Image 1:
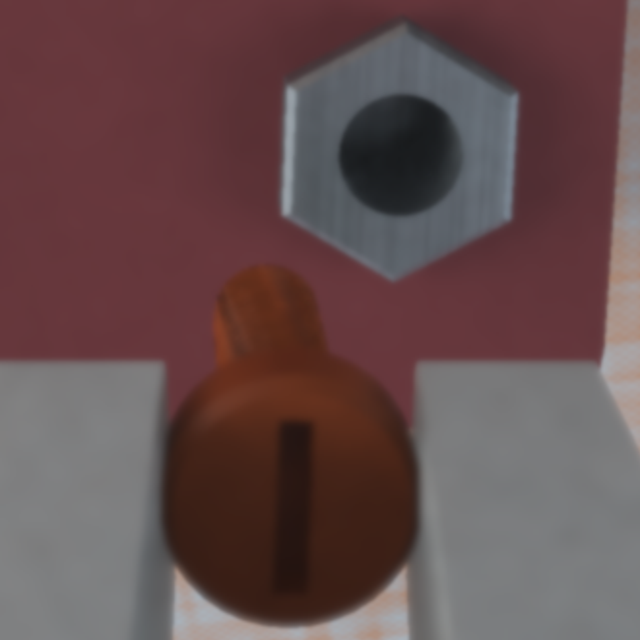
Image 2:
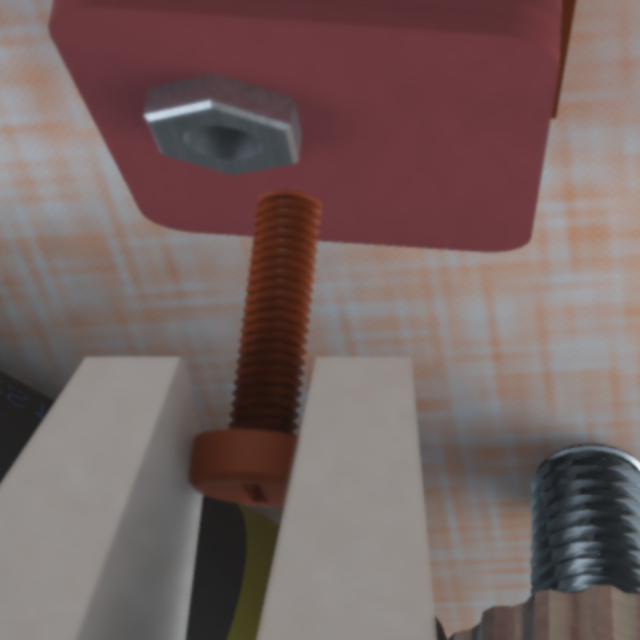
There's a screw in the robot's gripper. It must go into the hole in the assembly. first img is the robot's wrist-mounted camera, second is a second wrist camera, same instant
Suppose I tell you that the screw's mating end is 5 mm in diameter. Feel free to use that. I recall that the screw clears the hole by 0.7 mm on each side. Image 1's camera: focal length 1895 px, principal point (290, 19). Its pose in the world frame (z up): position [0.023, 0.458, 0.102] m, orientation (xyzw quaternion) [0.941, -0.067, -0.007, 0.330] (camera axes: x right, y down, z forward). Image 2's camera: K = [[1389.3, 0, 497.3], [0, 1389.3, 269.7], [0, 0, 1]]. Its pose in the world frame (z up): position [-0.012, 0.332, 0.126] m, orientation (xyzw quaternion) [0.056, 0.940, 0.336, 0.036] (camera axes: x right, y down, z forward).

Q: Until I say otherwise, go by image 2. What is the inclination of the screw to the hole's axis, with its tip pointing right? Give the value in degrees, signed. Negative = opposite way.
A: 0
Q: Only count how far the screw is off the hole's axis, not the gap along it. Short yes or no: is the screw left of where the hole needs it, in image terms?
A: No
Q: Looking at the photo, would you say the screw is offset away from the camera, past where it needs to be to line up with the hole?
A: No
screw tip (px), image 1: (265, 312)
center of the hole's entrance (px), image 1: (400, 155)
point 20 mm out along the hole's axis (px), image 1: (457, 267)
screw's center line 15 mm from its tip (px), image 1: (282, 430)
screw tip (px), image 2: (290, 201)
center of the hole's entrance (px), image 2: (222, 143)
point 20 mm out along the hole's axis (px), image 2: (189, 377)
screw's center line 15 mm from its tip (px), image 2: (267, 391)
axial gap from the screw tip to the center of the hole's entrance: 7.4 mm
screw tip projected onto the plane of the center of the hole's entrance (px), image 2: (300, 115)
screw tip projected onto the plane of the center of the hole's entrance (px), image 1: (259, 268)
